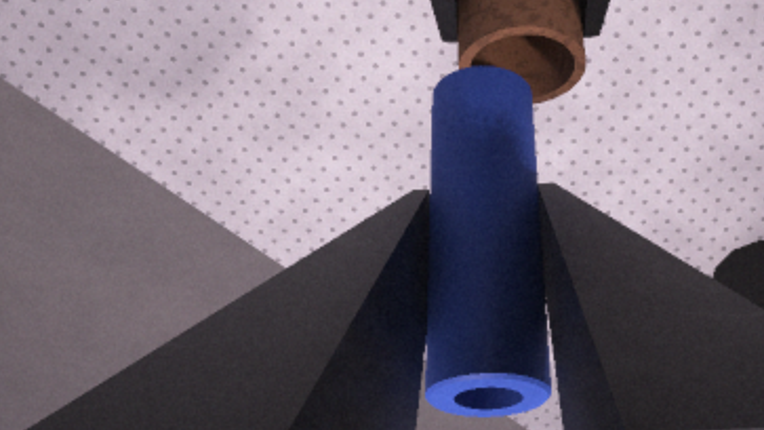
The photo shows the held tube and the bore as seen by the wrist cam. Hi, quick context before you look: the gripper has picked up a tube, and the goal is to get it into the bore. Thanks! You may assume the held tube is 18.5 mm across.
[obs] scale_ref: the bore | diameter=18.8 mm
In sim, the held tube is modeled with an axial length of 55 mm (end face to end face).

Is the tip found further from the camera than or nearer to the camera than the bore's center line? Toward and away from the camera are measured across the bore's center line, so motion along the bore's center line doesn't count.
Further

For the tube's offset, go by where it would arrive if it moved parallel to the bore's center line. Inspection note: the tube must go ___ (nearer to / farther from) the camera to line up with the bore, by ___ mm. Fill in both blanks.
Nearer to, 8 mm

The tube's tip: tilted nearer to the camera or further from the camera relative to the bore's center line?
Further

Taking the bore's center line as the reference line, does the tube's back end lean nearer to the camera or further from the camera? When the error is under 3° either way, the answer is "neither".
neither
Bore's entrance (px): (522, 68)
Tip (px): (482, 97)
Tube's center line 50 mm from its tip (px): (487, 364)
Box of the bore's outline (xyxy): [470, 34, 574, 99]
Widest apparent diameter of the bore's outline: 105 px
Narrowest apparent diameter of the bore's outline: 64 px
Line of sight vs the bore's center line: 52°
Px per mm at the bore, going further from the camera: 3.4
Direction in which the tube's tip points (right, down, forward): [-0.03, -0.80, 0.60]
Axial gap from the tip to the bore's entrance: 0 mm
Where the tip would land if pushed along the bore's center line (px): (482, 95)
